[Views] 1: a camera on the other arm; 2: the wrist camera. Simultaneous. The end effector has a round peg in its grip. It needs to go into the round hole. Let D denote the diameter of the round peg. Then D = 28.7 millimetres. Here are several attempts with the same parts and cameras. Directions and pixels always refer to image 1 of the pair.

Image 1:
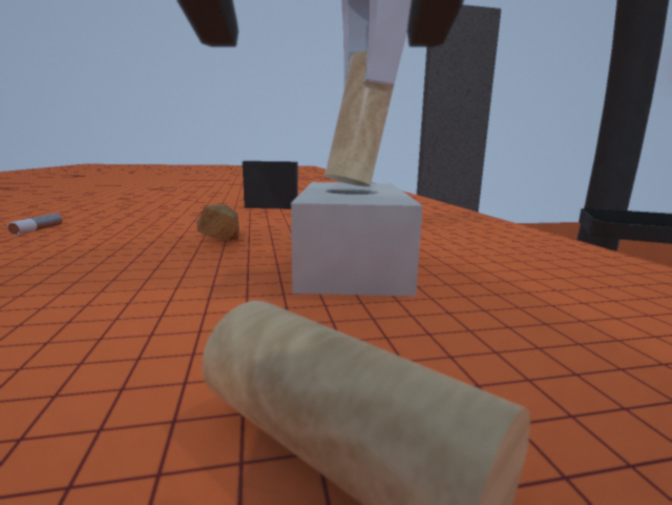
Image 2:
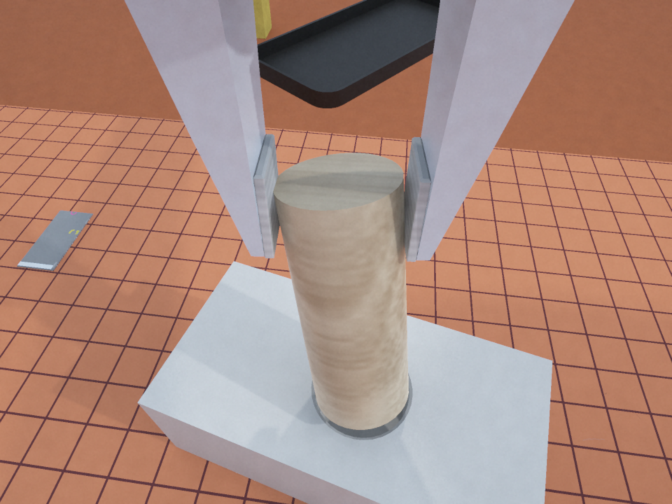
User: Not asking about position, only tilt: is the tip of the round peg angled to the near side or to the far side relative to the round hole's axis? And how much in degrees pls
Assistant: 12° to the near side
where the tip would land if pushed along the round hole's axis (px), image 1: [347, 191]

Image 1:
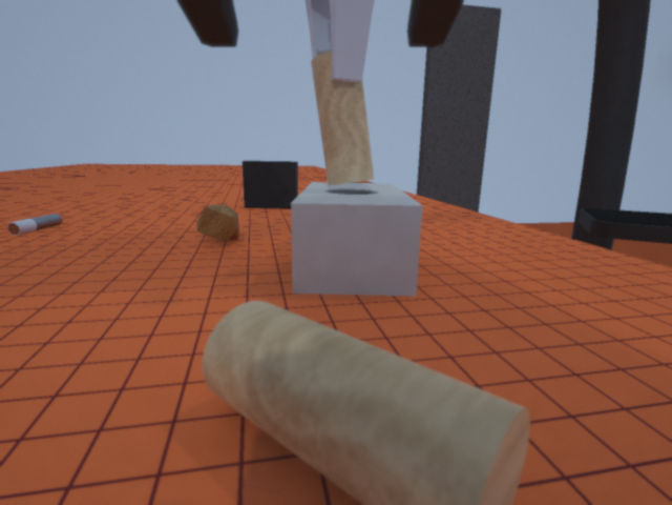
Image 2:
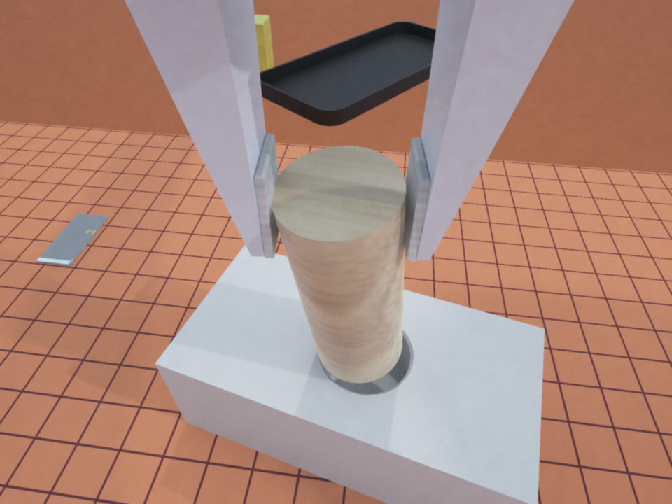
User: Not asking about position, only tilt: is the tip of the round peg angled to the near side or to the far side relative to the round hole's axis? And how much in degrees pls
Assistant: 4° to the near side
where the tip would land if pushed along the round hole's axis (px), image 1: [350, 191]

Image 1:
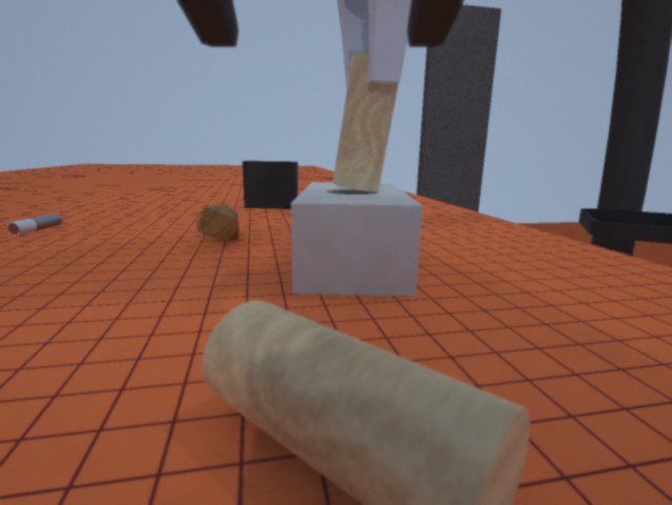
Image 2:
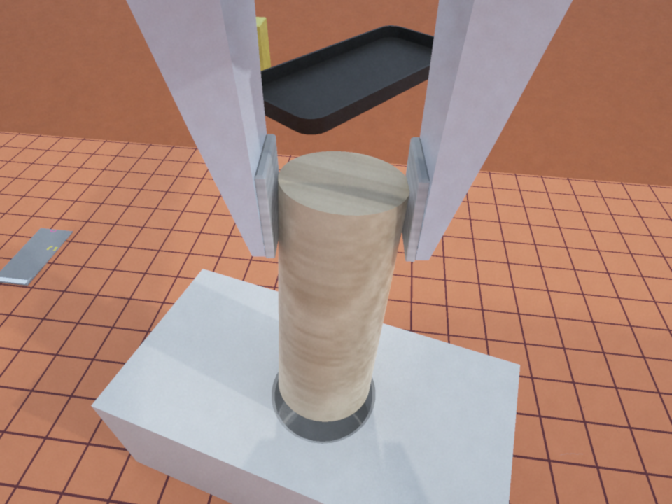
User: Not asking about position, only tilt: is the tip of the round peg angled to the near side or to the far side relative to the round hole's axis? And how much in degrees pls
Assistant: 1° to the far side
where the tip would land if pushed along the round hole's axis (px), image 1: [355, 191]

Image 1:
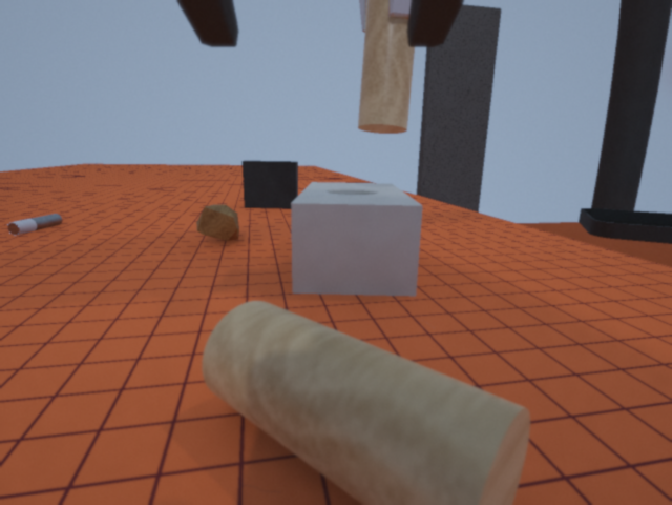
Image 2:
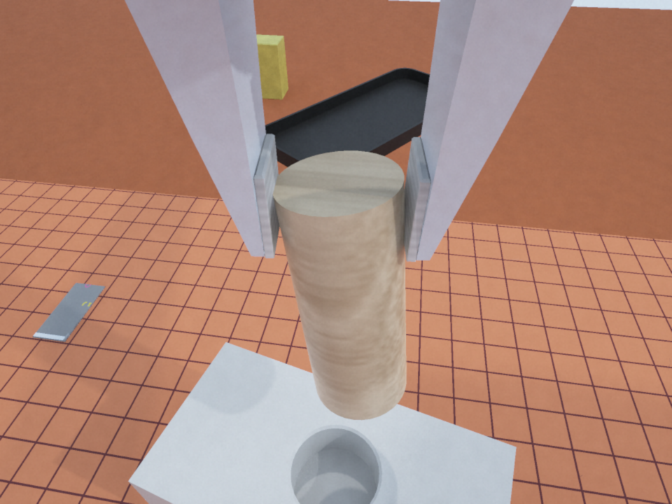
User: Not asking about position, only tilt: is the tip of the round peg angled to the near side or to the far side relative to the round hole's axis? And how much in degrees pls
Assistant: 7° to the near side
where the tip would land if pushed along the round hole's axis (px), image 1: [379, 192]
